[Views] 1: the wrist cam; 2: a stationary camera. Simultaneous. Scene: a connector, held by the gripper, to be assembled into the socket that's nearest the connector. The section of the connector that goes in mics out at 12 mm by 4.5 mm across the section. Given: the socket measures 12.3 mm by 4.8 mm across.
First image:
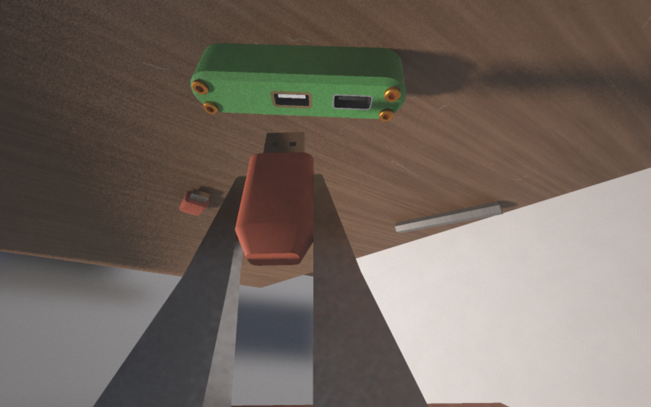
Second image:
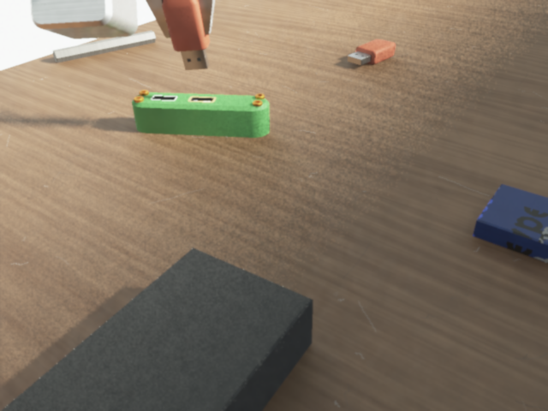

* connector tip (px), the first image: (286, 137)
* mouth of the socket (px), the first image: (291, 99)
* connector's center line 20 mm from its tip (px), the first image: (281, 186)
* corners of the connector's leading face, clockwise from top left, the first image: (266, 132), (304, 131), (305, 142), (268, 143)
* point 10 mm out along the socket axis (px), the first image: (288, 120)
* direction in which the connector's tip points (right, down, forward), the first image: [-0.01, -0.81, 0.58]
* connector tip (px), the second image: (197, 67)
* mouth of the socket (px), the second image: (202, 99)
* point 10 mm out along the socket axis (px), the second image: (200, 81)
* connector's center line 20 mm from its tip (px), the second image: (188, 31)
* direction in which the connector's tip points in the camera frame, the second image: [0.12, 0.73, 0.68]
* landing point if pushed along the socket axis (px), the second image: (200, 99)
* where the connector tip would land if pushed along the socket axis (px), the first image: (293, 98)
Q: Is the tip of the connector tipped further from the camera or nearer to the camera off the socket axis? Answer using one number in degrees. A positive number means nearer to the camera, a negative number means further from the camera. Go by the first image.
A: -9
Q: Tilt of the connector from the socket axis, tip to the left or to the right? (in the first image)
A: left
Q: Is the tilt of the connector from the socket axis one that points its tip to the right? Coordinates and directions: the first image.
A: no
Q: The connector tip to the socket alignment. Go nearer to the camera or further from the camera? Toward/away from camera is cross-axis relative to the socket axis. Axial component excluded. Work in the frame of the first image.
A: further
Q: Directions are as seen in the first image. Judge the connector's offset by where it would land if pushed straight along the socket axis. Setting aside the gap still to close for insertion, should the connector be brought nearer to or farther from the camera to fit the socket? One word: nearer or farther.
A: farther
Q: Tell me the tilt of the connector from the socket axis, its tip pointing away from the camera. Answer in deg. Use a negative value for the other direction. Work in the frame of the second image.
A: 7
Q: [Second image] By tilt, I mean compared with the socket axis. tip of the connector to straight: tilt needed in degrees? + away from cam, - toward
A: -7°
